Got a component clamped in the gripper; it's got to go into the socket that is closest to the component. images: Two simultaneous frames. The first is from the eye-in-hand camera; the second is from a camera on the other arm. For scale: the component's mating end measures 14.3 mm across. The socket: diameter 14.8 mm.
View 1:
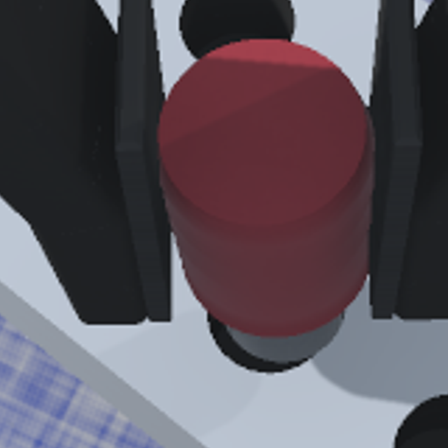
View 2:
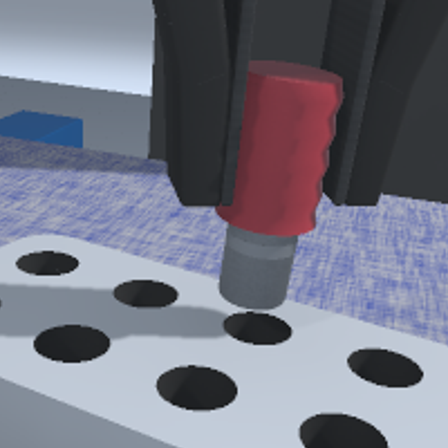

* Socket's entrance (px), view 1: (269, 312)
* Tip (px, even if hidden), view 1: (283, 304)
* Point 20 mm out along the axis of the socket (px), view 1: (266, 257)
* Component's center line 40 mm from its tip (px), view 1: (265, 154)
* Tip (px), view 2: (251, 294)
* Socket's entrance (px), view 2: (257, 327)
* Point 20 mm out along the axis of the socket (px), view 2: (269, 239)
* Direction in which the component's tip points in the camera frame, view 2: [-0.13, 0.87, 0.48]
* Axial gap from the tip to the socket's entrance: 7.3 mm
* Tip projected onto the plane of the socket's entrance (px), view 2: (247, 325)
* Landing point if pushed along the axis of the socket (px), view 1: (284, 323)
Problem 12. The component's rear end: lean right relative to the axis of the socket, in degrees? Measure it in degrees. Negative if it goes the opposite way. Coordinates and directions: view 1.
-1.8
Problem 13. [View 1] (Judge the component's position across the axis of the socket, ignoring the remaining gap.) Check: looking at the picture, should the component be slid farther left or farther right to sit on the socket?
Farther left
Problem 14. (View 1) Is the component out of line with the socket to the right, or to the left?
right
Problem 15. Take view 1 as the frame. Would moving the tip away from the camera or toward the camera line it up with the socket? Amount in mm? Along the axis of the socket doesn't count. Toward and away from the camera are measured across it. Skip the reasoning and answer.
Away, 1.4 mm
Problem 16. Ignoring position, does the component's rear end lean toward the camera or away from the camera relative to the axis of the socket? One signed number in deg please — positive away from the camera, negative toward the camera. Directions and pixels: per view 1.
2.6
